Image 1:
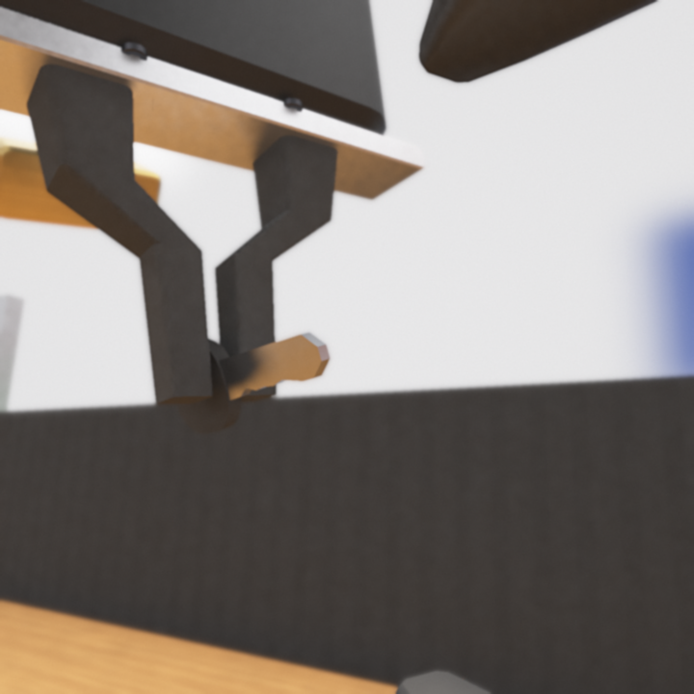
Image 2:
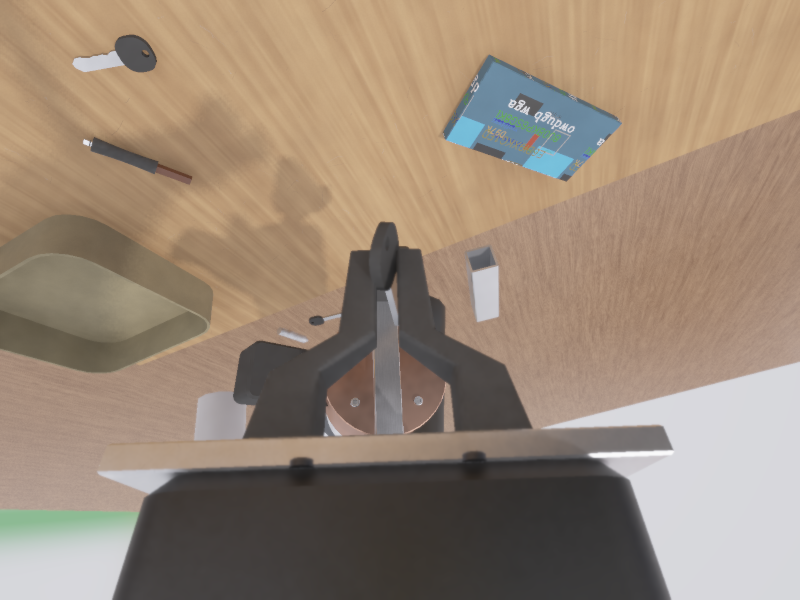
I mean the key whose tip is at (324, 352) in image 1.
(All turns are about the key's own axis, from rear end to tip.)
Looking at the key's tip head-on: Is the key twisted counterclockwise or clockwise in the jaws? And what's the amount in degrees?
14.8° counterclockwise
